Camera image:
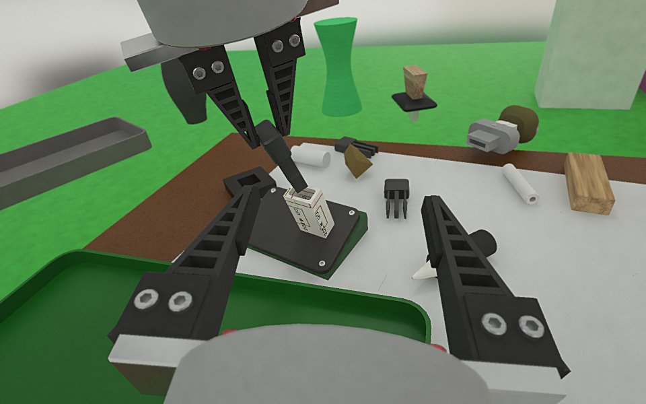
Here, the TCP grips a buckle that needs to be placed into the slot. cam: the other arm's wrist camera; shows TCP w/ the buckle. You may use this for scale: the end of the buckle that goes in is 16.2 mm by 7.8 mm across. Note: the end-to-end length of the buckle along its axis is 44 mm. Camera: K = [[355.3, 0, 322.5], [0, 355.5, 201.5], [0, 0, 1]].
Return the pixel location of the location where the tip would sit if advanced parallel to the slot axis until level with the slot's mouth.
(301, 192)
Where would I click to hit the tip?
(297, 183)
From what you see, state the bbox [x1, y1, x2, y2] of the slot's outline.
[287, 184, 316, 200]
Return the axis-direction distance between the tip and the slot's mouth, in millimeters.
8
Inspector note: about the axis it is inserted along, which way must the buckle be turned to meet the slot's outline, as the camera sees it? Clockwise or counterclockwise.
counterclockwise
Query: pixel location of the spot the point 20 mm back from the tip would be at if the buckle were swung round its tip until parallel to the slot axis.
(287, 160)
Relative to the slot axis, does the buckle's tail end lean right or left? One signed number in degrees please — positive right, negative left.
-6
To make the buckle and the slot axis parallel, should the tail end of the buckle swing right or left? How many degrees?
6 degrees right
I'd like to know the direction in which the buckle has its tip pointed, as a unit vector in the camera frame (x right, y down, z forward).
[0.34, 0.60, 0.73]
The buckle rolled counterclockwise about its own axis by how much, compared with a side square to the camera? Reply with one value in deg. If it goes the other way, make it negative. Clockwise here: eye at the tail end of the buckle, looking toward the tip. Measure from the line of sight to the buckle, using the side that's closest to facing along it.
4
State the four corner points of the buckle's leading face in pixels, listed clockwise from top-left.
(287, 180), (298, 173), (308, 186), (297, 193)
